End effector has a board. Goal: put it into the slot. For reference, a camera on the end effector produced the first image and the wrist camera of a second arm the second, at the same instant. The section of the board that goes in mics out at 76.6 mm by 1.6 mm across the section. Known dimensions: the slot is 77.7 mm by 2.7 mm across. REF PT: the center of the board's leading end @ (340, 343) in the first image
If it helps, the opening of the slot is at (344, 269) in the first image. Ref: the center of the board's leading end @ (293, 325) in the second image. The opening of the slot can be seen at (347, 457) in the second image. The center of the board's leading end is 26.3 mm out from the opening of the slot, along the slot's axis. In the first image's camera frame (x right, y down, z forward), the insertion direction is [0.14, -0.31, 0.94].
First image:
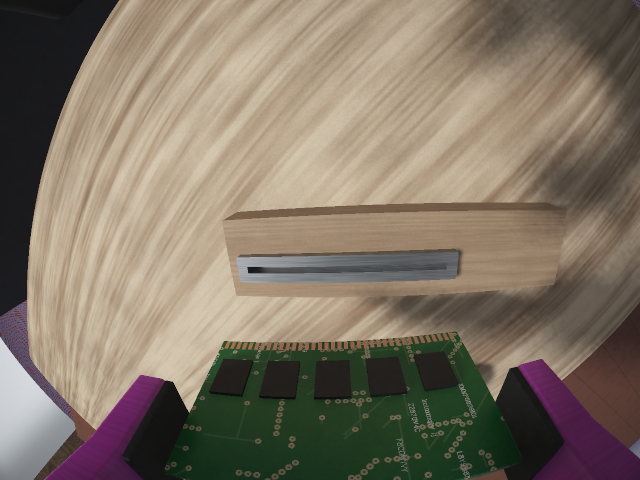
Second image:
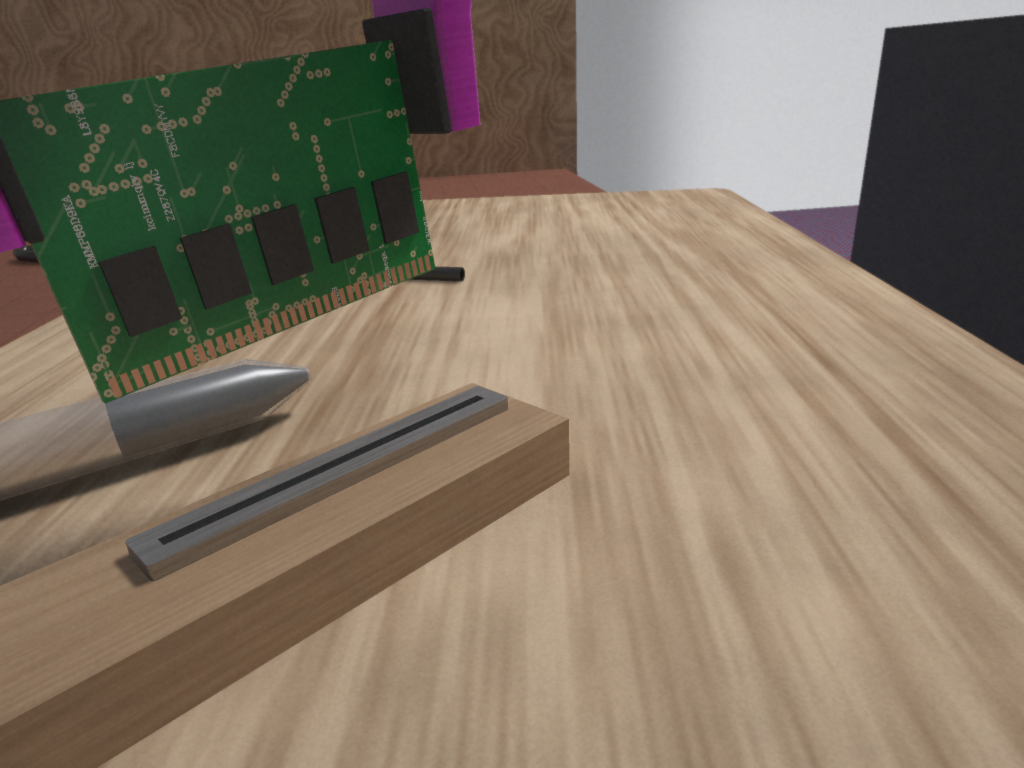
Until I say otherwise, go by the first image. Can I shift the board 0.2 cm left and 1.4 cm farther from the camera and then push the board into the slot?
No. That move goes the wrong way. Tilt the board's back end 6 degrees left, pivoting on its leading end. Shift the board 0.2 cm left and 1.4 cm closer to the camera. Then push it straight in.
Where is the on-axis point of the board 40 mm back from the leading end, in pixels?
(343, 455)
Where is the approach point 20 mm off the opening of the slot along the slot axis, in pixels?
(340, 295)
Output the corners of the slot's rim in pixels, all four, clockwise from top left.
(248, 267), (445, 262), (445, 269), (249, 273)
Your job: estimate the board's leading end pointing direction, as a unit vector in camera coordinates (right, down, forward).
[0.04, -0.33, 0.94]
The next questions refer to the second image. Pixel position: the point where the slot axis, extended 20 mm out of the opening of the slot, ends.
(333, 369)
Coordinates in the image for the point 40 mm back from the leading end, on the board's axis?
(234, 125)
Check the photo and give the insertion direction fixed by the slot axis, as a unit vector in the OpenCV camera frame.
[0.04, 0.91, 0.40]
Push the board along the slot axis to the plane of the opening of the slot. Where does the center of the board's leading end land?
(313, 436)
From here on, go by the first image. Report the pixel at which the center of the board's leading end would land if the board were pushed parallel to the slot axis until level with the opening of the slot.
(345, 301)
